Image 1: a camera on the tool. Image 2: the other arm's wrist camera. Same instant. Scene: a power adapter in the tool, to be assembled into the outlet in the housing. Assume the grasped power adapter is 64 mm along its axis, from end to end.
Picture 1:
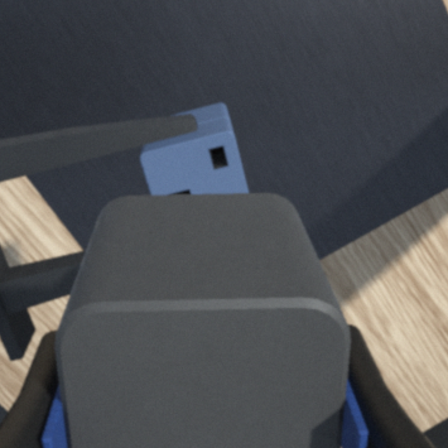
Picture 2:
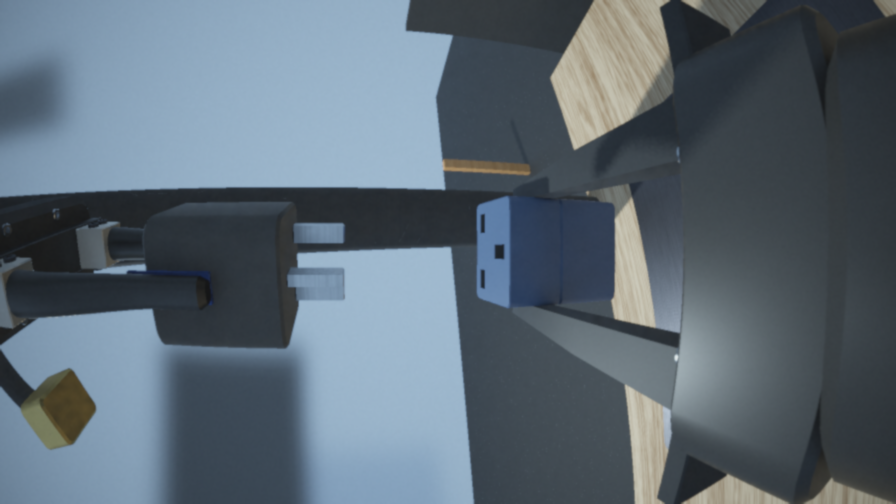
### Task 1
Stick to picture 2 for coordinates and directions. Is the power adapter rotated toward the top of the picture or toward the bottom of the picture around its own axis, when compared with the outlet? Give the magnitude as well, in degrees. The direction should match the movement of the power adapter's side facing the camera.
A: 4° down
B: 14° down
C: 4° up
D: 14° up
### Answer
B
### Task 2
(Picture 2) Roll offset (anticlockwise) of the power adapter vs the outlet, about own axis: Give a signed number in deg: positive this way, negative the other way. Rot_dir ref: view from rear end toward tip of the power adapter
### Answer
-14
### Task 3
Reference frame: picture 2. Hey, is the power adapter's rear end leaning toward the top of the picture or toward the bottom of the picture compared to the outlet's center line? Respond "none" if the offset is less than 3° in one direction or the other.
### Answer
none
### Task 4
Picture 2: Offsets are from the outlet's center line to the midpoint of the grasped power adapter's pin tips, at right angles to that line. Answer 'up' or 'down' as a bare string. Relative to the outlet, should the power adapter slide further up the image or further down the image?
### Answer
up
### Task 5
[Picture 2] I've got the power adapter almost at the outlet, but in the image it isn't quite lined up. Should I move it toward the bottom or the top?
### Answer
top
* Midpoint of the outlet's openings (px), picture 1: (199, 193)
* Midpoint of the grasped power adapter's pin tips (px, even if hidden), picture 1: (197, 245)
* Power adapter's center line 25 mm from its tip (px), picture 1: (199, 296)
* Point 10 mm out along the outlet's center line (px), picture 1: (200, 204)
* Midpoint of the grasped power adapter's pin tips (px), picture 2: (344, 270)
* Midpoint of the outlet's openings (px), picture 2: (491, 251)
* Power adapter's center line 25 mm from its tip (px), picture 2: (273, 270)
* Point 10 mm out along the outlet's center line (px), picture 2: (466, 251)
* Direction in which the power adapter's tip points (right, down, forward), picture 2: [0.97, 0.00, 0.24]
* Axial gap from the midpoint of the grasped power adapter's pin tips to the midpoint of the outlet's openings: 54 mm
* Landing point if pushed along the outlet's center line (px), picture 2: (491, 268)
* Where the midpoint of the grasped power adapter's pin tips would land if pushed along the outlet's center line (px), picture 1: (195, 177)
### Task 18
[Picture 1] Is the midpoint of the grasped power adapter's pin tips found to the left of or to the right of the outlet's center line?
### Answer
Left
